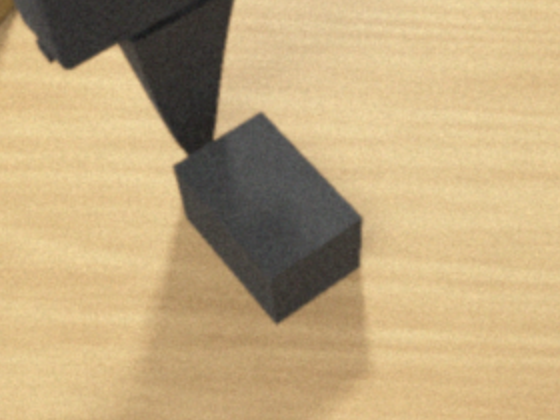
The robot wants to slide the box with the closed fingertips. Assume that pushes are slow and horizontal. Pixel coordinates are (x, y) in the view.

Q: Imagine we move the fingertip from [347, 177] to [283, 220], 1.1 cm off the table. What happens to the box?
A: It slides along with almost no turn.
